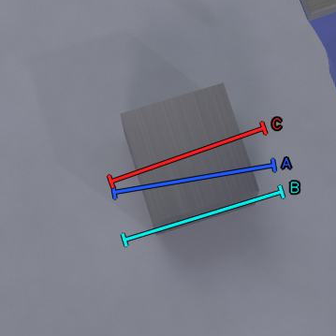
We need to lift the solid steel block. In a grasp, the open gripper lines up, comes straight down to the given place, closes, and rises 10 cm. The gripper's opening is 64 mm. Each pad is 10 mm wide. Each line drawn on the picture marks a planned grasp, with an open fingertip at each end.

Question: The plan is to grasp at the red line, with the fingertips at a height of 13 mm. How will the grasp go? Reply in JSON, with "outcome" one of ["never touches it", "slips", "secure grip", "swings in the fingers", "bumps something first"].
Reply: {"outcome": "secure grip"}
